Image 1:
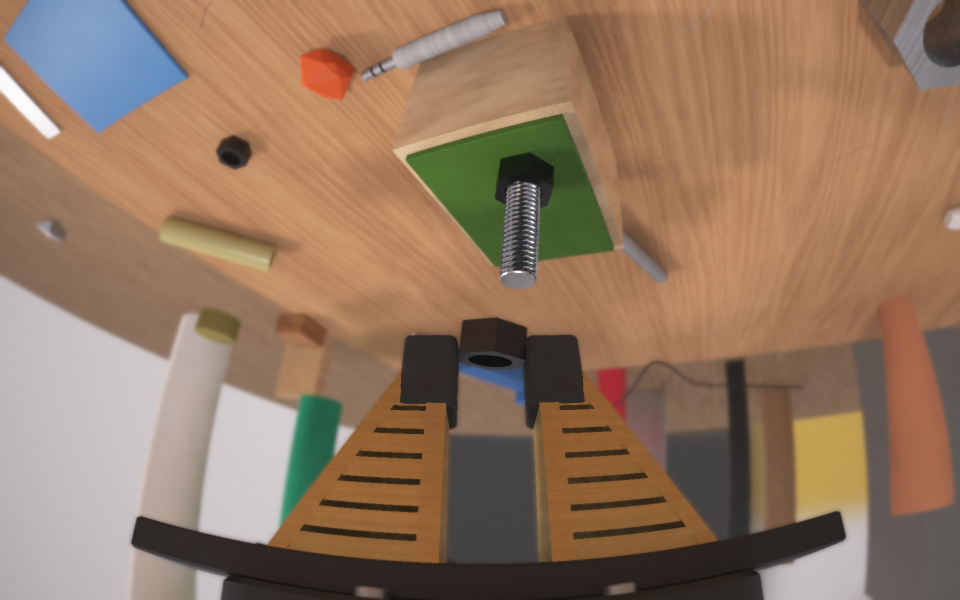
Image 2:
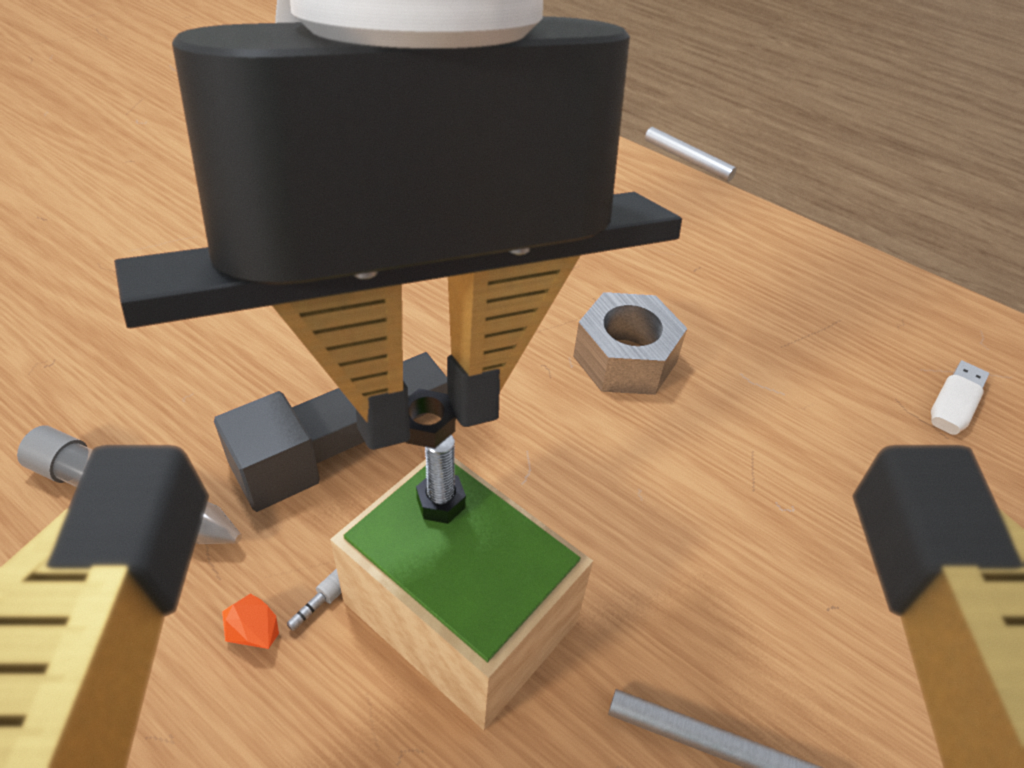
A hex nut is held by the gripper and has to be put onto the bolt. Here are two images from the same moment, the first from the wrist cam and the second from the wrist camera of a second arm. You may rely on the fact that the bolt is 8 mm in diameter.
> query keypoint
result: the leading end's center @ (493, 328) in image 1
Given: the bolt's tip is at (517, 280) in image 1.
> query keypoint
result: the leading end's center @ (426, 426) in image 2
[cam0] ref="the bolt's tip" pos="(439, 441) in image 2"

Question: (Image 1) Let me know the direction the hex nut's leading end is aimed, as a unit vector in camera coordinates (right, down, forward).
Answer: [0.10, -0.92, 0.38]
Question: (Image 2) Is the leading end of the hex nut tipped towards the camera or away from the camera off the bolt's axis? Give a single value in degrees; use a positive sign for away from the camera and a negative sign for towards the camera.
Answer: 2
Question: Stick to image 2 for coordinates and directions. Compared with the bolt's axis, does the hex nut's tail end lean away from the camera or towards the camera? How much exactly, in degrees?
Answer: 2° towards
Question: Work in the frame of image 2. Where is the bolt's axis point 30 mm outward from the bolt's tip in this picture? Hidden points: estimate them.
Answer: (438, 363)
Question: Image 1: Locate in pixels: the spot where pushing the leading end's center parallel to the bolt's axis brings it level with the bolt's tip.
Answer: (497, 283)
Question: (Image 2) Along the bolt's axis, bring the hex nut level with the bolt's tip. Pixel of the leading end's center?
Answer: (427, 451)
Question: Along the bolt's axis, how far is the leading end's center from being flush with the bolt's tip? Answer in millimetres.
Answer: 10.3 mm
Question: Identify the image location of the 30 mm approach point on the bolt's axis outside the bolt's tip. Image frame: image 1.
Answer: (506, 425)
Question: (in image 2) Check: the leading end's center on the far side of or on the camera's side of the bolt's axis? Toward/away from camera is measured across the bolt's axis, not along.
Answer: camera's side
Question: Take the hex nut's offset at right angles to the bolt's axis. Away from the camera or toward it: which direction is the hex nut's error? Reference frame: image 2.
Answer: Toward the camera.
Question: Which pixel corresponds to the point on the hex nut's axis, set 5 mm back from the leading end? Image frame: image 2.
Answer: (426, 414)
